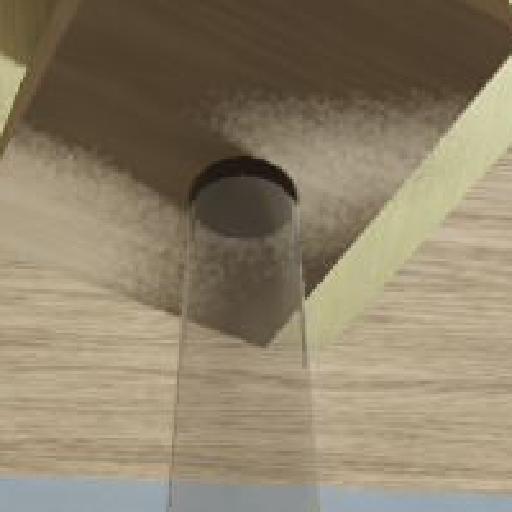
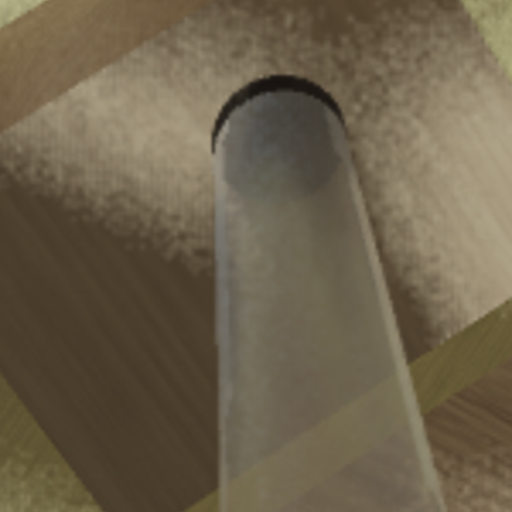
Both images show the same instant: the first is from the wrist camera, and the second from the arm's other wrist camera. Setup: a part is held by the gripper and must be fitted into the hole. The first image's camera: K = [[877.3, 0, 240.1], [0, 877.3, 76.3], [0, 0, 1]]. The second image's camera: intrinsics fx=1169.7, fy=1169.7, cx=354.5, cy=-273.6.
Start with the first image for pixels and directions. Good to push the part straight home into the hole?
Yes. It's lined up and straight, so push it straight in.

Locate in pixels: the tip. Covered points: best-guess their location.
[243, 213]

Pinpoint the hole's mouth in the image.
[243, 199]

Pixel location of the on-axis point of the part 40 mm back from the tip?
[243, 459]

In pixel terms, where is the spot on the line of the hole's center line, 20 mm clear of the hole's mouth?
[243, 300]

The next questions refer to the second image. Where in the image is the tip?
[280, 151]

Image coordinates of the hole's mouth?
[279, 139]

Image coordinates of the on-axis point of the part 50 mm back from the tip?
[323, 451]

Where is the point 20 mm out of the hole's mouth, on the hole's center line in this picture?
[291, 226]

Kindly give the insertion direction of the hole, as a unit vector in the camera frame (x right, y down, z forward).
[-0.13, -0.11, 0.99]

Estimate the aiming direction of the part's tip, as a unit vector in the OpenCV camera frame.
[-0.13, -0.11, 0.99]

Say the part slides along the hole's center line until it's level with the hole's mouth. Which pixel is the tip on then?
[279, 139]

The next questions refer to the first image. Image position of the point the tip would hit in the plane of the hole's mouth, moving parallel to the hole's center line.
[243, 199]

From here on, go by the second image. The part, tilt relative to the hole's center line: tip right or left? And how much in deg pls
0°

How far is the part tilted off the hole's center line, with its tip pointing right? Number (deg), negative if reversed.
0
